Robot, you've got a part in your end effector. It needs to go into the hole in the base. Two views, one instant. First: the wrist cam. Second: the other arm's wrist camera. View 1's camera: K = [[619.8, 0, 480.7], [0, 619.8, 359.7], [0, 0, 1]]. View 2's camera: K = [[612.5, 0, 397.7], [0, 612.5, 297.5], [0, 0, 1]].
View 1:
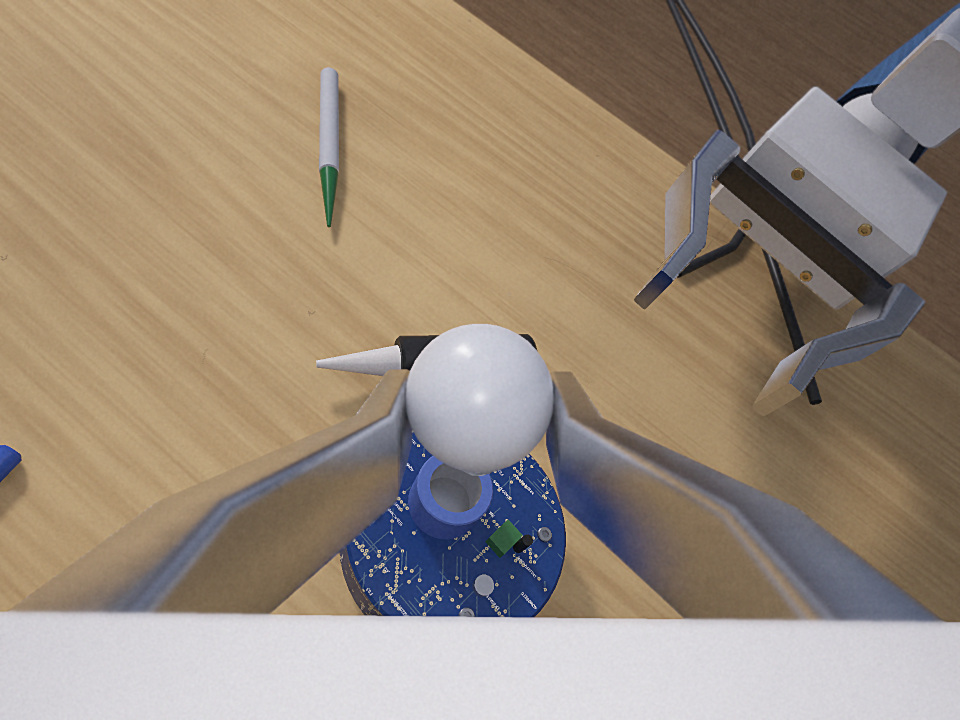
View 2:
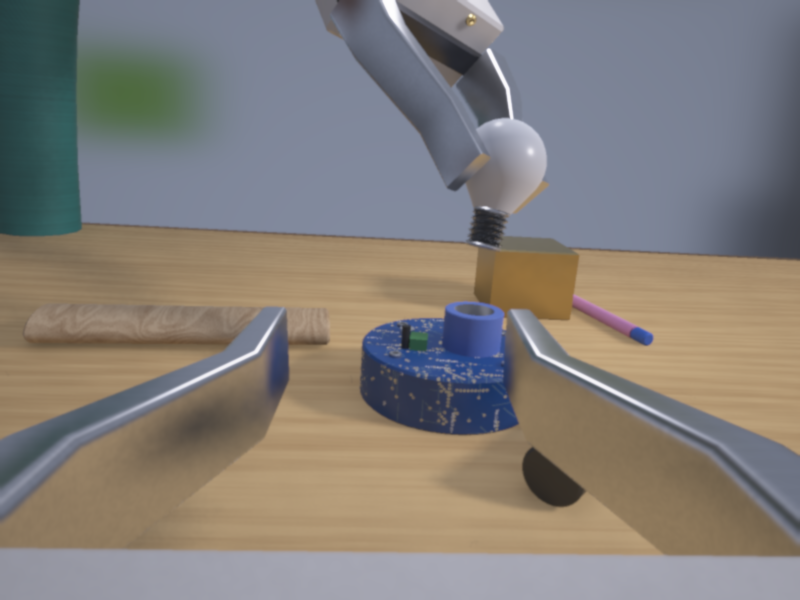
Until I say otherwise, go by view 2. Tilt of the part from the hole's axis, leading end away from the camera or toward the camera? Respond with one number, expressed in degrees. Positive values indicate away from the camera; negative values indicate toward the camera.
-14

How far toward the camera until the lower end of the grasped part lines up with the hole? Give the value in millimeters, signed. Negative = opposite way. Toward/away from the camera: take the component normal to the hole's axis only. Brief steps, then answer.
View 2: leading end at (482,247), hole at (474,309)
View 1: leading end at (479,450), hole at (456,486)
Let g be the gap along the axis, d the offset away from view 2's camera, and s the offset to the right in view 2
s ≈ 0.7 mm
In view 2 it looks 23.0 mm out along the axis: 0.96 g + 0.28 d = 23.0
In view 1 it looks 10.6 mm out along the axis: 0.4 g - 0.88 d + 0.26 s = 10.6
Solving: g = 24.2 mm, d = -0.8 mm
Answer: -0.8

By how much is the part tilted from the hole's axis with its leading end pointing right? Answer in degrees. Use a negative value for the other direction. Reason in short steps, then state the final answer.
Leading end at (482,247)
30 mm back along its center line: (501,167)
If it were straight, that would be at (491,165)
The difference has a component of 11.2 px right
At about 2.8 px/mm, that's 11.2 / 2.8 = 4.0 mm
Its rear end leans asin(4.0 / 30) = 8° that way, so its leading end points left
Answer: -8

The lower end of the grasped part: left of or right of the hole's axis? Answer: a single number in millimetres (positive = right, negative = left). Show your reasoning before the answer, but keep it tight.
Leading end at (482,247), hole at (474,309)
Gap along the axis ≈ 24.2 mm
Pushed straight in, it lands at (476,310)
Its miss has a component of 1.9 px right
Scale that way ≈ 2.65 px/mm
Offset = 1.9 / 2.65 = 0.7 mm
Answer: 0.7
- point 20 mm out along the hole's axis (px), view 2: (479,258)
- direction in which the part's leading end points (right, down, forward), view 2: [-0.23, 0.97, 0.06]
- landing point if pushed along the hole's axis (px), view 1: (456,482)
